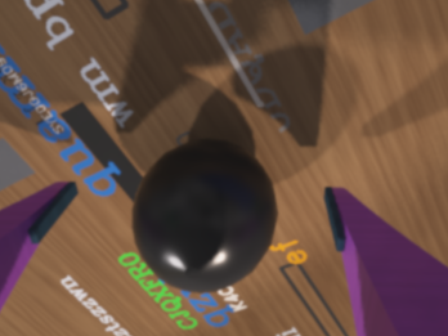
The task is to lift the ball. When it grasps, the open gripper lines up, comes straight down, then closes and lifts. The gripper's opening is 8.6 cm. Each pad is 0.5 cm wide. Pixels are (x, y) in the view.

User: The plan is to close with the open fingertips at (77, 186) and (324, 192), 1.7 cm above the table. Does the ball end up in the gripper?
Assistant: Yes
